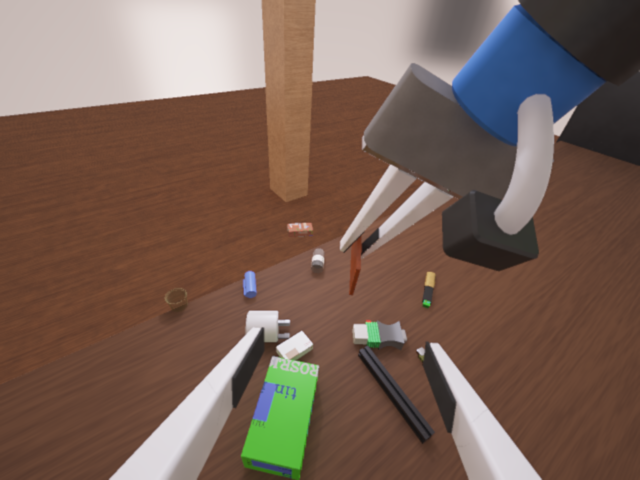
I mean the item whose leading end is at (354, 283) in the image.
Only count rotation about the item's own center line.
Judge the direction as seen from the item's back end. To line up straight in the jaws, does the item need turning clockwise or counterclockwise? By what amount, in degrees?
22.6° counterclockwise
